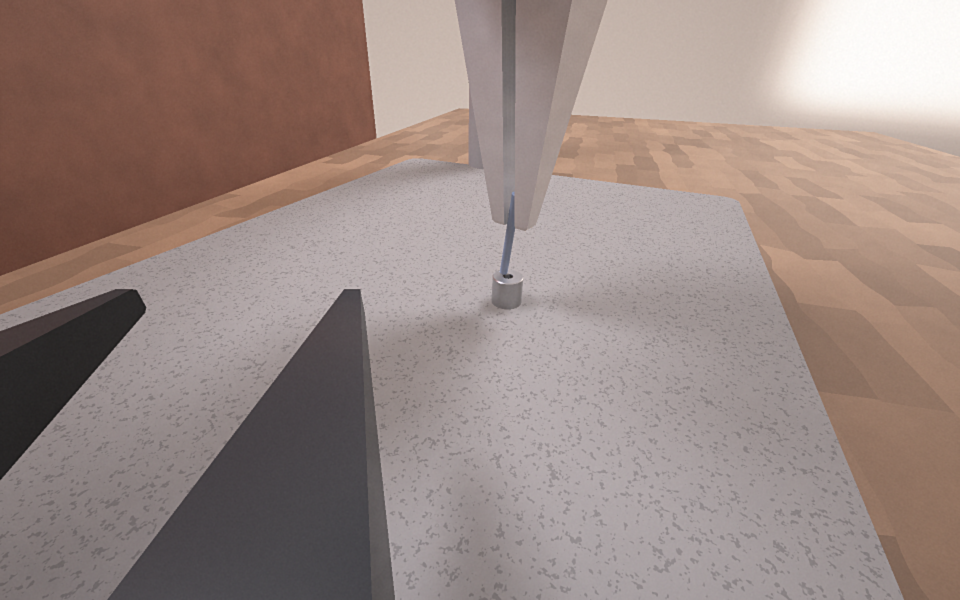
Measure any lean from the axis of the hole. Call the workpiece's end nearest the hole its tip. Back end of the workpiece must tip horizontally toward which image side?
Left
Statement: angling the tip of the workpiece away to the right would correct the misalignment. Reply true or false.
true
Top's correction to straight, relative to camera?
12° away from the camera.
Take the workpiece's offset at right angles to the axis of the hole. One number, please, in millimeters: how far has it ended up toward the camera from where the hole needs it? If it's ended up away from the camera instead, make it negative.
-3 mm
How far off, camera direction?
3 mm too far from the camera.
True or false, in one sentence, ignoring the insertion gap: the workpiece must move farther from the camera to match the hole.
False, it must not move farther from the camera.
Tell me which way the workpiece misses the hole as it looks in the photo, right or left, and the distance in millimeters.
Left, 2 millimeters
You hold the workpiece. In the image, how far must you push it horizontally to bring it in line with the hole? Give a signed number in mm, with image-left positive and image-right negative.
-2 mm
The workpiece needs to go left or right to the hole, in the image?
Right
